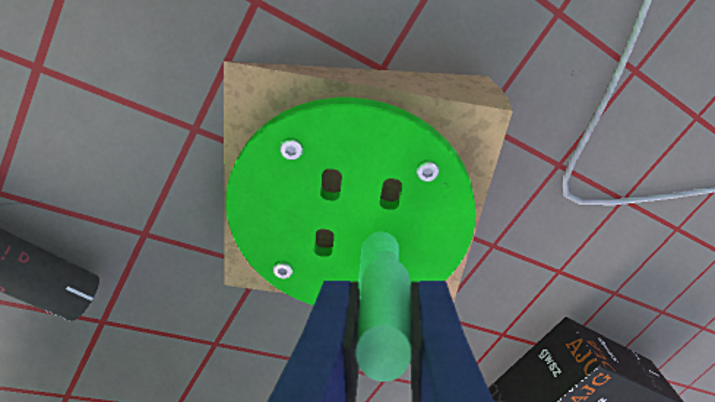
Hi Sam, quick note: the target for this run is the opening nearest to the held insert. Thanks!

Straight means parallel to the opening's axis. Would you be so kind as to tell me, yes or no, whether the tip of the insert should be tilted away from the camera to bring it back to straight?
No
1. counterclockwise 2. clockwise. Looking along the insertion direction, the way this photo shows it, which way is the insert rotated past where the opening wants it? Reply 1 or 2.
1
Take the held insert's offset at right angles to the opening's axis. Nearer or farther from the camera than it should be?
farther
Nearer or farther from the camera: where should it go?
nearer
